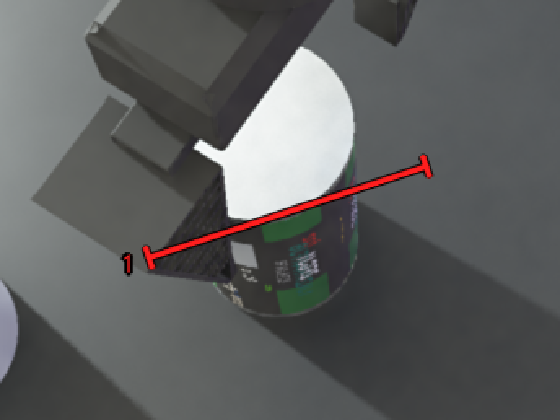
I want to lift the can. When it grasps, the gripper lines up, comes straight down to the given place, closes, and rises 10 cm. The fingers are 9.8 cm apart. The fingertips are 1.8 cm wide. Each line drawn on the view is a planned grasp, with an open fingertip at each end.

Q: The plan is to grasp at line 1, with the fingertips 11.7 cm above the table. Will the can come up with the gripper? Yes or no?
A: No
